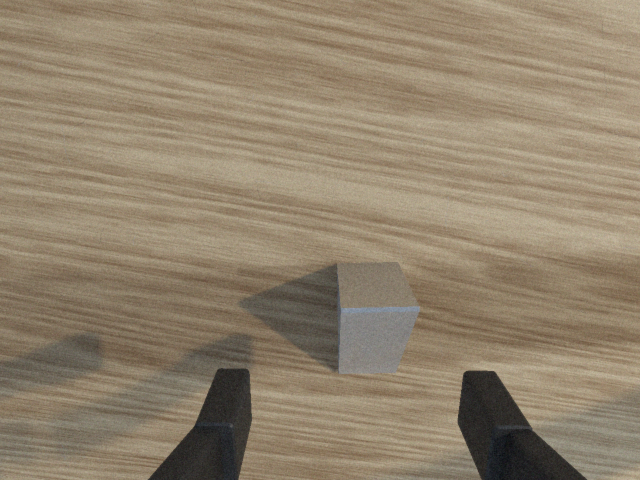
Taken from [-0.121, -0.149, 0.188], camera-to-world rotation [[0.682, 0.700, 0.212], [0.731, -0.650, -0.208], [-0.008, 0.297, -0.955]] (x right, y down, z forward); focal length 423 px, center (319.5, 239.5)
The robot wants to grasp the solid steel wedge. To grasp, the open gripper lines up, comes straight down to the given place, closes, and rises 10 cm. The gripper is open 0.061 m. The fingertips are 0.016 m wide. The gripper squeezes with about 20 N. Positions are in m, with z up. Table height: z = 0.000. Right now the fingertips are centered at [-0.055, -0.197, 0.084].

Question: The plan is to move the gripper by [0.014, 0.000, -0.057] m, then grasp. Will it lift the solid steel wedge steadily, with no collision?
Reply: Yes.

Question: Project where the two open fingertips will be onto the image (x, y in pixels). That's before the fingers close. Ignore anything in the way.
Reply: [296, 329] and [439, 330]

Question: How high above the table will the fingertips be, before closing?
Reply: 0.027 m

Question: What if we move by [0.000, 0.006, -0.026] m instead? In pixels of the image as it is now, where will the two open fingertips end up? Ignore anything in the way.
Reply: [276, 336] and [451, 337]

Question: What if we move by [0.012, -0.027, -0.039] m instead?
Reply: [241, 391] and [394, 392]

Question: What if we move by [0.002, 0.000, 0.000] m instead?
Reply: [257, 400] and [464, 402]
